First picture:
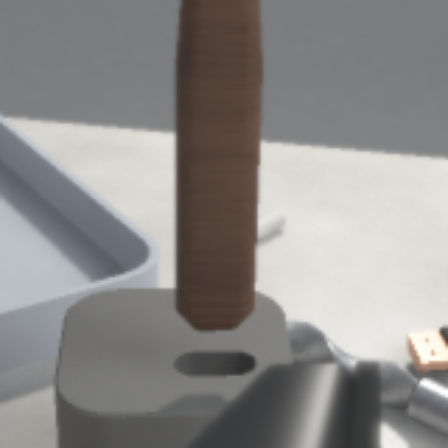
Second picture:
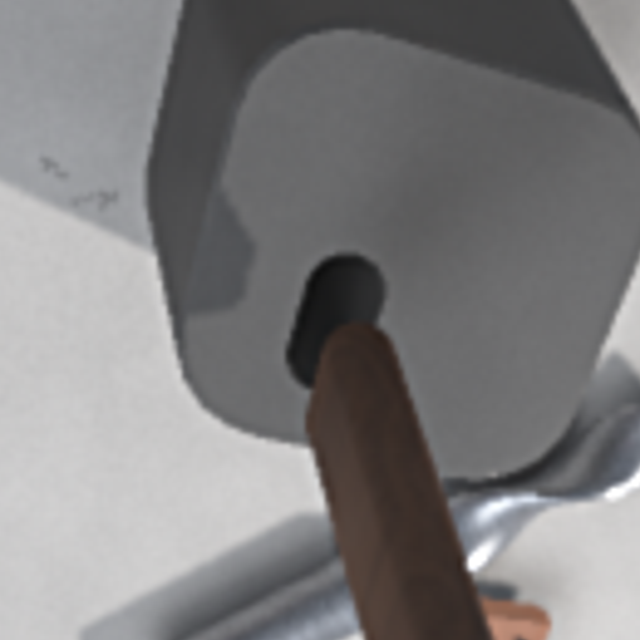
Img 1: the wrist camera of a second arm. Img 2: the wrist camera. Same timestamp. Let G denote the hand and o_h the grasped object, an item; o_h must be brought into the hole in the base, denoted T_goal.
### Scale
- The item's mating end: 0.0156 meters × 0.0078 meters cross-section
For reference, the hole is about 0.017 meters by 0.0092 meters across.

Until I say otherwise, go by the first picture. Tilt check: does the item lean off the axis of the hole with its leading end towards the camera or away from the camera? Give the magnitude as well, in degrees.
0°
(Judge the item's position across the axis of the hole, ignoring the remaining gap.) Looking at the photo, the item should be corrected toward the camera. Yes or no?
No
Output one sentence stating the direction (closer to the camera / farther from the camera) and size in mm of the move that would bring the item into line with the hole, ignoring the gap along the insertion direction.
Move it 1 mm farther from the camera.
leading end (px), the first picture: (215, 324)
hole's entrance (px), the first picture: (215, 363)
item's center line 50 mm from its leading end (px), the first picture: (219, 91)
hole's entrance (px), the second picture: (335, 324)
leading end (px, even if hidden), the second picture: (343, 369)
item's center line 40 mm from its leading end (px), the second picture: (412, 594)
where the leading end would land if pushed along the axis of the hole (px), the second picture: (328, 320)
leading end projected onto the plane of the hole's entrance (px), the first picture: (214, 366)
